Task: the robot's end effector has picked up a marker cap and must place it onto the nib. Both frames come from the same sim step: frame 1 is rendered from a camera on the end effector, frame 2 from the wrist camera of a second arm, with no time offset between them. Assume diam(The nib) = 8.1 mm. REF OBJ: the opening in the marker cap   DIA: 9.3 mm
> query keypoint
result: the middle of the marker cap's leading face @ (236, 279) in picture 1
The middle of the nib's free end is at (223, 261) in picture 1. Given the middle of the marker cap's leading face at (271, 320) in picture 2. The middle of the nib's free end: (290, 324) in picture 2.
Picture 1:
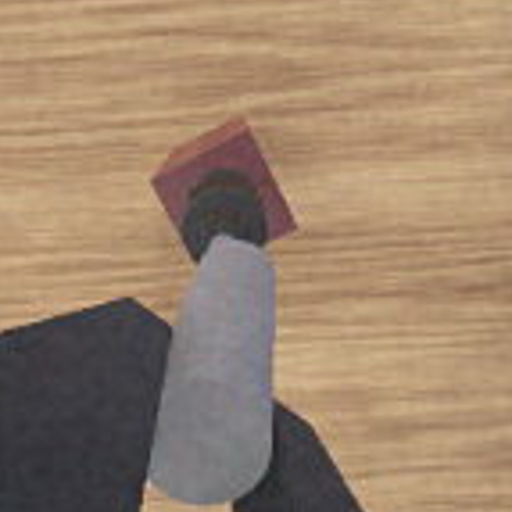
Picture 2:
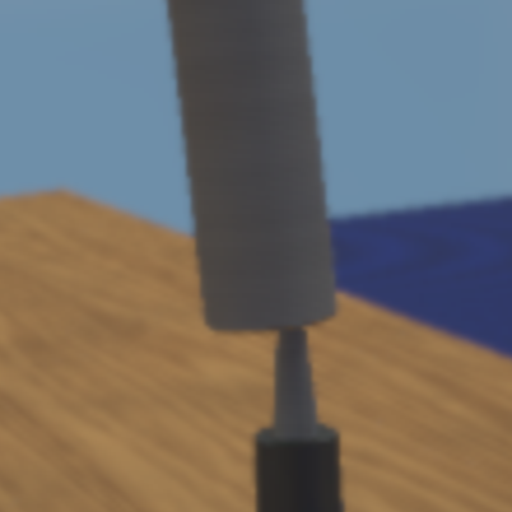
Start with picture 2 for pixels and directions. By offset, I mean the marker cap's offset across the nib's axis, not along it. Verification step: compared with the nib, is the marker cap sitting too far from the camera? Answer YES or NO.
NO
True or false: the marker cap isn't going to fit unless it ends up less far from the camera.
False
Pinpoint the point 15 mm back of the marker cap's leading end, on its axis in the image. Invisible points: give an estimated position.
(251, 139)
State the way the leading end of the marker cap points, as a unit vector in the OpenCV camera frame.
[0.13, 0.97, 0.21]
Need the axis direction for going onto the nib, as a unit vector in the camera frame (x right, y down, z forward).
[0.08, 0.96, 0.26]
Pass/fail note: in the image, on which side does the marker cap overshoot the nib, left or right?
Left
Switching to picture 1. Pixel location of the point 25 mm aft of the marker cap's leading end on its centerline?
(223, 339)
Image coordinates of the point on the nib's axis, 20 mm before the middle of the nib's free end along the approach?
(222, 297)
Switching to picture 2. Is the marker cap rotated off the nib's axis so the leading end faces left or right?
Right
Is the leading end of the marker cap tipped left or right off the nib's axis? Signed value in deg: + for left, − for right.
-3
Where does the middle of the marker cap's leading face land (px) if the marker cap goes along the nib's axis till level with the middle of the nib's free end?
(271, 332)
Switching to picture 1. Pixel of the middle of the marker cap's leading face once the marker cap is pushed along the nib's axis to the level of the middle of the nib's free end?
(235, 277)
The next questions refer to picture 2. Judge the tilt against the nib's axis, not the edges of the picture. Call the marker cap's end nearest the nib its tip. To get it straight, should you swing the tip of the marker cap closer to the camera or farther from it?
farther
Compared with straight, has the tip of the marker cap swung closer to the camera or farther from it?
closer
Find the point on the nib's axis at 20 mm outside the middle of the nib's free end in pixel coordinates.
(277, 86)
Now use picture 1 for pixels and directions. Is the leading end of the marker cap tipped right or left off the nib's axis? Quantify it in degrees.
4° right
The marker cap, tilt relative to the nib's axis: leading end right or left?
Right
